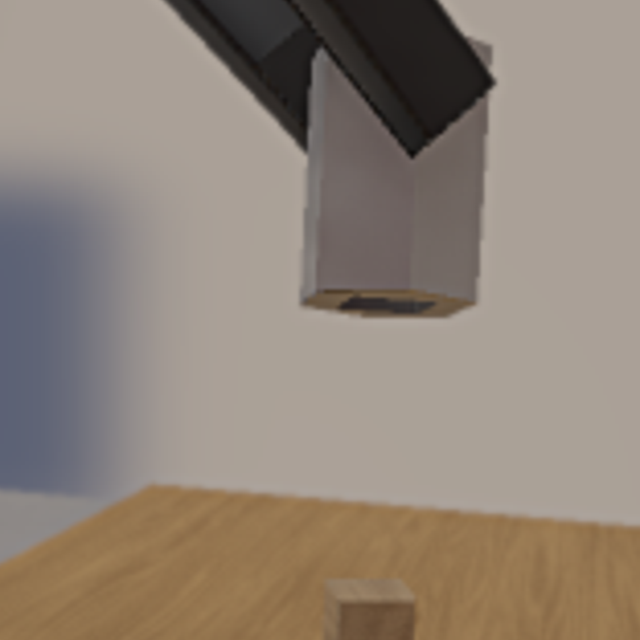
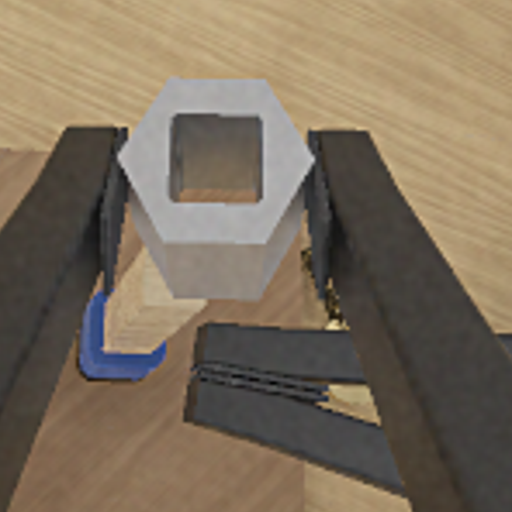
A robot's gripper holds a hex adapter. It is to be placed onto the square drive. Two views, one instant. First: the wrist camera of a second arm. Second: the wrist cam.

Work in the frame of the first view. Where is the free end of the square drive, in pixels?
(370, 588)
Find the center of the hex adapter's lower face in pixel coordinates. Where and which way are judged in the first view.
(385, 305)
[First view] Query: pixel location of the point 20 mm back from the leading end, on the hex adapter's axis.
(393, 172)
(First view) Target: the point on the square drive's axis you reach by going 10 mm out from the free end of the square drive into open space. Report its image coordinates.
(373, 528)
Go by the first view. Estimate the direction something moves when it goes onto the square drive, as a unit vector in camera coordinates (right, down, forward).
[-0.04, 0.97, 0.24]
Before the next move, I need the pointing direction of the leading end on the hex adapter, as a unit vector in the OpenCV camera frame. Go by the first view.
[-0.05, 1.00, 0.04]
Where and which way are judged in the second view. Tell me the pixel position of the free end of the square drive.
(175, 274)
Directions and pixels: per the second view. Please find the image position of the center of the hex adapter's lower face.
(217, 227)
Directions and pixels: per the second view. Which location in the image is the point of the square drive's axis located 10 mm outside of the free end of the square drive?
(183, 264)
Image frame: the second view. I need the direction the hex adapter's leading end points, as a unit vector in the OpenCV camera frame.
[0.00, 0.46, 0.89]
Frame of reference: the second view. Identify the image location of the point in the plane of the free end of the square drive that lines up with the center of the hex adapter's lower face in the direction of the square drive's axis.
(175, 275)
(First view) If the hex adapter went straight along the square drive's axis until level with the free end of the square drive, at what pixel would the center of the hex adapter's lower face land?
(369, 589)
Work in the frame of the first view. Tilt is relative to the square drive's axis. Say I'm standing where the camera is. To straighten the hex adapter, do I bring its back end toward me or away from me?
Toward
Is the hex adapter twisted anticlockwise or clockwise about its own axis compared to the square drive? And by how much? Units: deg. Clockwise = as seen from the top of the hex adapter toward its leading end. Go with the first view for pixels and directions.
0 deg
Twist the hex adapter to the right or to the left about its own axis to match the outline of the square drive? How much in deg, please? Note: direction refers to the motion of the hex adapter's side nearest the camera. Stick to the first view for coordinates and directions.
0 deg
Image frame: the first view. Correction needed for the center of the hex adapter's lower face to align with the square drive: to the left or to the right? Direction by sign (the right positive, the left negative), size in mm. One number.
0.2
